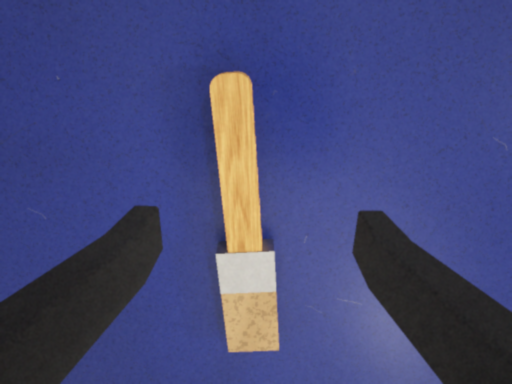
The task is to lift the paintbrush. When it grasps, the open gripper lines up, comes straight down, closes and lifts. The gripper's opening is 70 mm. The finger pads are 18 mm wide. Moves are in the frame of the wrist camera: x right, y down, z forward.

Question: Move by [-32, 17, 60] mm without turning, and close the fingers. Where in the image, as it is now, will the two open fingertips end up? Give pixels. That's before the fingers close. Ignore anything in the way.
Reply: [132, 247] and [261, 250]

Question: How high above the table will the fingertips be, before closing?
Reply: 9 mm

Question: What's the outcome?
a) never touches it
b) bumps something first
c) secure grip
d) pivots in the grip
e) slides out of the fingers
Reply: b
